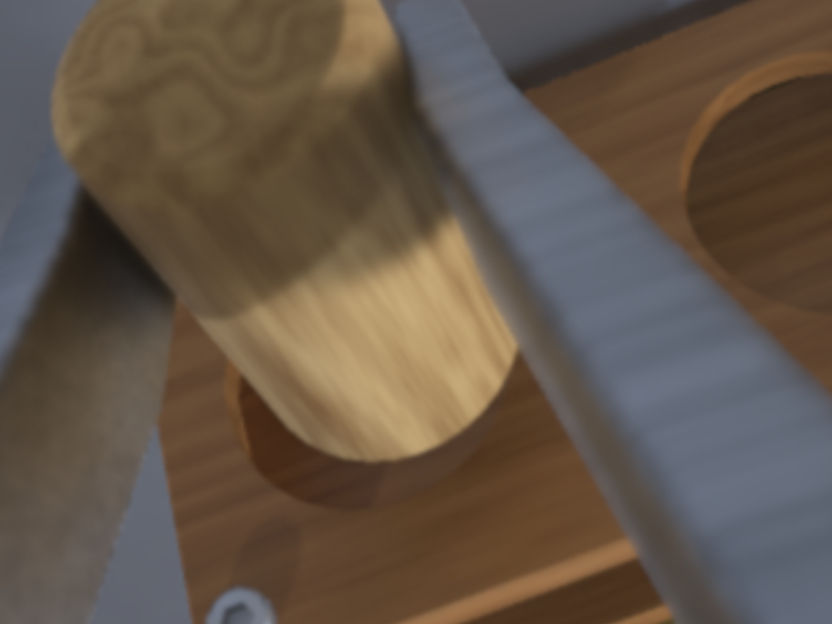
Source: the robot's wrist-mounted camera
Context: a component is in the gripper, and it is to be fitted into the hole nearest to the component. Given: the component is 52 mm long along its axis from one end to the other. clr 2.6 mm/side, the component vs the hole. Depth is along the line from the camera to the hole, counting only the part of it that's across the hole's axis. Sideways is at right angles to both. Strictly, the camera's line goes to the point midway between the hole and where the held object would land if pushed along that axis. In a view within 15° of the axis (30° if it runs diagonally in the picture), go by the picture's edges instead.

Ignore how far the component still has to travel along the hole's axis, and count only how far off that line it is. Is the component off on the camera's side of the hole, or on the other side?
the camera's side
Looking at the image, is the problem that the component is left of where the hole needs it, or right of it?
It's right of it.
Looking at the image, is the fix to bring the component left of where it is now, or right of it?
The fix is to bring it left.
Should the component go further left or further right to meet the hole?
left
